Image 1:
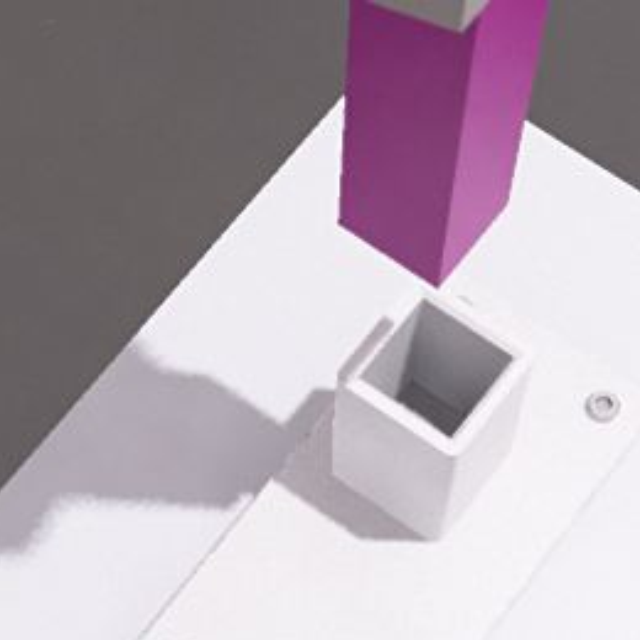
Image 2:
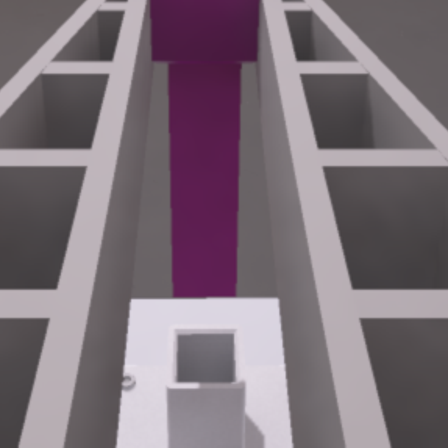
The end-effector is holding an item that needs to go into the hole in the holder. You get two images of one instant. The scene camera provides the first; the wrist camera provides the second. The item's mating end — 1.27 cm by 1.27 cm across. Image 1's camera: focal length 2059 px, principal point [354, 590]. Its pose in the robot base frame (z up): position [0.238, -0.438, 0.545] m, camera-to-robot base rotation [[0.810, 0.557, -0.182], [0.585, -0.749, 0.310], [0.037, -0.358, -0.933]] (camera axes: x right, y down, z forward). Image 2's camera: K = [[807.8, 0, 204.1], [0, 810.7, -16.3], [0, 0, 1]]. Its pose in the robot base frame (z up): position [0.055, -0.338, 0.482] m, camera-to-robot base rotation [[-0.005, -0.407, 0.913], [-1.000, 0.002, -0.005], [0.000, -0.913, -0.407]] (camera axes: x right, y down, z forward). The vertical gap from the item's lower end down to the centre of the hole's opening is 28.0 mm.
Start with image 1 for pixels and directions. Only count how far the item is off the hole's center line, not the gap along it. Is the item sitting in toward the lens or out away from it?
out

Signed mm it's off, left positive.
3.8 mm

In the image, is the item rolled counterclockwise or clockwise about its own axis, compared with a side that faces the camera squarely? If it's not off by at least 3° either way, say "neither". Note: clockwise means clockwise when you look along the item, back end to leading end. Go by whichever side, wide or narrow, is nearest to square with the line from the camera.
clockwise
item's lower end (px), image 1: [423, 214]
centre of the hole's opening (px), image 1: [436, 364]
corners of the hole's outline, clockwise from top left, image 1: [423, 293], [515, 354], [450, 436], [357, 374]
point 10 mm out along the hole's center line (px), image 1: [443, 322]
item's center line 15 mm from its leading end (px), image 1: [433, 132]
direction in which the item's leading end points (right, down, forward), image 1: [-0.04, 0.36, 0.93]
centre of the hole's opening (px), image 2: [205, 355]
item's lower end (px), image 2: [204, 273]
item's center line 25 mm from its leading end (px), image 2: [204, 174]
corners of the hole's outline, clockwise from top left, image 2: [177, 331], [234, 331], [236, 380], [175, 380]
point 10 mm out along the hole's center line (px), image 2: [205, 321]
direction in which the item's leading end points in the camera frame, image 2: [0.00, 0.91, 0.41]
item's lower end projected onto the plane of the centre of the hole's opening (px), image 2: [204, 371]
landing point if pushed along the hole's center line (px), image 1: [406, 341]
